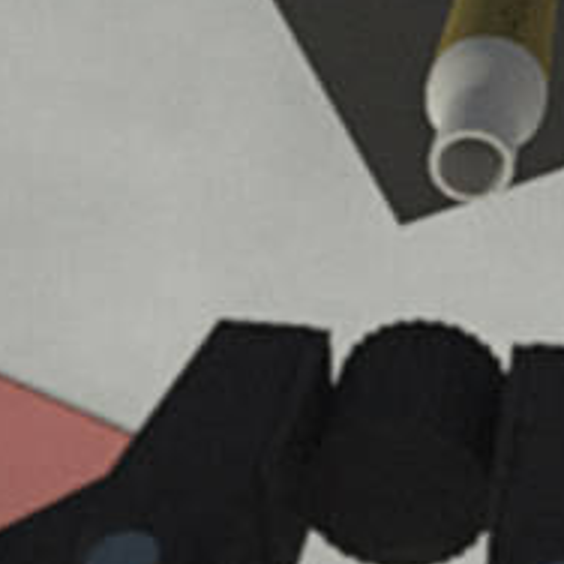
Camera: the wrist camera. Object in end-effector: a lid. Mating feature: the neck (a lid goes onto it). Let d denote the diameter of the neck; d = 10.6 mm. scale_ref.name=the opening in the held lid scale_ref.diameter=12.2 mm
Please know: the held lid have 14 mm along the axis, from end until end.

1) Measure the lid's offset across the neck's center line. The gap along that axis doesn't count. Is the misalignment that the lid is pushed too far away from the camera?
Yes

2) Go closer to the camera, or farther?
Closer.
